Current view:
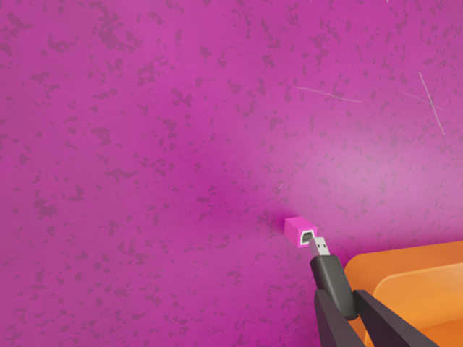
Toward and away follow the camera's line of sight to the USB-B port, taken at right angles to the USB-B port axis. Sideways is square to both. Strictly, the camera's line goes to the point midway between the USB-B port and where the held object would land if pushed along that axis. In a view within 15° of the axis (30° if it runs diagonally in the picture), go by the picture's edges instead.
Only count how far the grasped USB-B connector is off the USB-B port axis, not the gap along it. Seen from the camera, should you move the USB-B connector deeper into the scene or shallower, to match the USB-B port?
Deeper

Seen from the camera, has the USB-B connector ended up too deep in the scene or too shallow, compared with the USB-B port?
Too shallow

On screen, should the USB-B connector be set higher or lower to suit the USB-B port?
lower

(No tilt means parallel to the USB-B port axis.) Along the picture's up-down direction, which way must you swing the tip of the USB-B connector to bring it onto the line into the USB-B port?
Downward

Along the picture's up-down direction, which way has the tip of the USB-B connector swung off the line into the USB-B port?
Upward

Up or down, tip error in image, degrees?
Up 31.7°
